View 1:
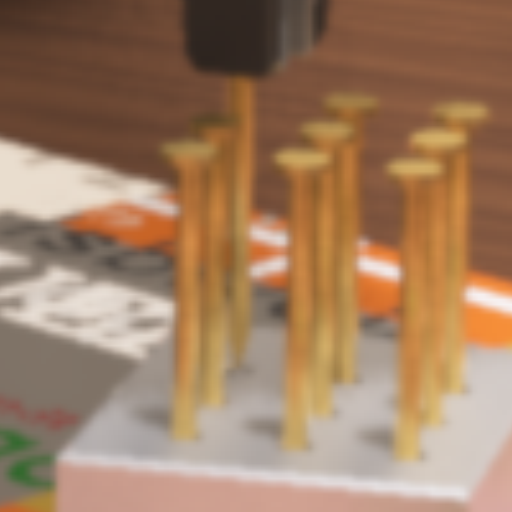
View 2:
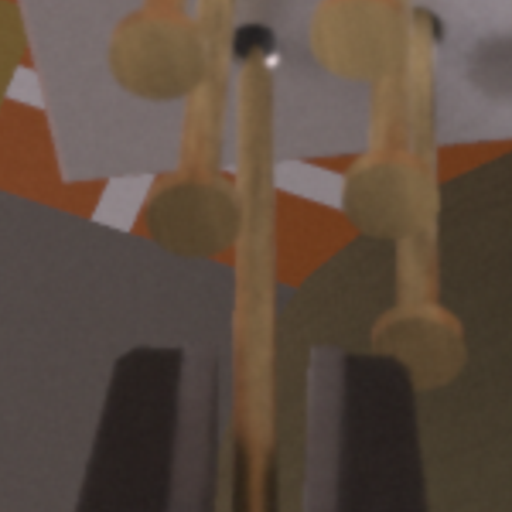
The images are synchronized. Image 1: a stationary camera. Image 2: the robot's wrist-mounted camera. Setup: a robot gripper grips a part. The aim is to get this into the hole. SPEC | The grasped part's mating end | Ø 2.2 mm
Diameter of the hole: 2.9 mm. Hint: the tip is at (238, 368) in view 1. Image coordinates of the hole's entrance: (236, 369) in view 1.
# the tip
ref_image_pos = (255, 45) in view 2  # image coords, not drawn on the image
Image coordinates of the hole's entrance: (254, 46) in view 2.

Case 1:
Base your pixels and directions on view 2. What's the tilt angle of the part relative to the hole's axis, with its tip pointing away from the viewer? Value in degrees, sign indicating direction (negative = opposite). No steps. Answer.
+1

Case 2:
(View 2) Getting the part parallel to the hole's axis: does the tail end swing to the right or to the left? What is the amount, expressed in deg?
3° left

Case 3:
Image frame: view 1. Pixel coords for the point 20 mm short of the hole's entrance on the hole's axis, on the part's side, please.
(240, 157)

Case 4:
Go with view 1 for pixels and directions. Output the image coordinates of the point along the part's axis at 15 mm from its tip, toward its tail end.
(239, 212)

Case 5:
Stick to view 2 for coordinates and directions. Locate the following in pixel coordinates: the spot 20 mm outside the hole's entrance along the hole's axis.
(234, 286)

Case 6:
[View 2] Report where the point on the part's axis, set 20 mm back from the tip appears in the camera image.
(255, 283)

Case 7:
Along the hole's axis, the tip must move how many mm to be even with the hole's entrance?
0.2 mm

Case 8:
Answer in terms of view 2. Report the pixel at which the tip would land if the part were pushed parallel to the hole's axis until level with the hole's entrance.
(256, 44)

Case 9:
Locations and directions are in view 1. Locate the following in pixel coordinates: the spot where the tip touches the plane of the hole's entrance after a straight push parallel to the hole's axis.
(238, 370)
